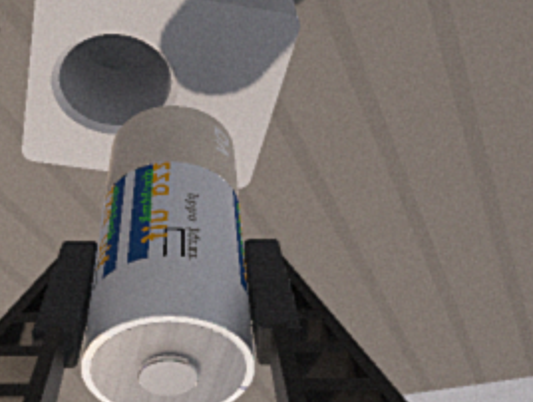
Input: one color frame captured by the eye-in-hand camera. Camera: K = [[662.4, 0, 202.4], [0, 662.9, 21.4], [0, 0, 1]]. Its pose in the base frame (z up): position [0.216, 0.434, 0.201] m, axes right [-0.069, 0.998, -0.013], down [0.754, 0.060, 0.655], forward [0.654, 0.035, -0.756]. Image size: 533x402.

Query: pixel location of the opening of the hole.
(115, 85)
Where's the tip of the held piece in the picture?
(173, 153)
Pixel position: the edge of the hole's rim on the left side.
(57, 81)
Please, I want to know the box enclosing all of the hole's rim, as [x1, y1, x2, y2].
[58, 37, 171, 129]
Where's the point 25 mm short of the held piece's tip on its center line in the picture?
(171, 225)
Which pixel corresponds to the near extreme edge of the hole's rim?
(117, 37)
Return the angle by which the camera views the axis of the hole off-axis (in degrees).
36
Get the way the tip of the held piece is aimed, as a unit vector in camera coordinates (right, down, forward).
[-0.02, -0.51, 0.86]
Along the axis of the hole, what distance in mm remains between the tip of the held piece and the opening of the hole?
24.7 mm
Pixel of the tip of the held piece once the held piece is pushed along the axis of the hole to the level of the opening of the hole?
(174, 97)
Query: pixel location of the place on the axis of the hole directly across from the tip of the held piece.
(106, 140)
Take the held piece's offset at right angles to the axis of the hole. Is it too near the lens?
No
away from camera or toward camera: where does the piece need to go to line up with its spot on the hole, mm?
toward camera, 2.9 mm
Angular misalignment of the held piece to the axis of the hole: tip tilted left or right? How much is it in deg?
0 degrees
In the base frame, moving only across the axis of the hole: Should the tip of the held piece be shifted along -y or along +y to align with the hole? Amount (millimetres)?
17.7 mm -y
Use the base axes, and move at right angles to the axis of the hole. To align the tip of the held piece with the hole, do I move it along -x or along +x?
-x
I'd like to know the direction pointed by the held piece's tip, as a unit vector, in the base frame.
[0.18, -0.02, -0.98]
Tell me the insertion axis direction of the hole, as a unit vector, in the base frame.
[0.18, -0.02, -0.98]
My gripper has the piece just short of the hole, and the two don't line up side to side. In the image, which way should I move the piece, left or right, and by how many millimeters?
Left, 17.9 mm
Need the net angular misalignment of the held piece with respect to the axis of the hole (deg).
0
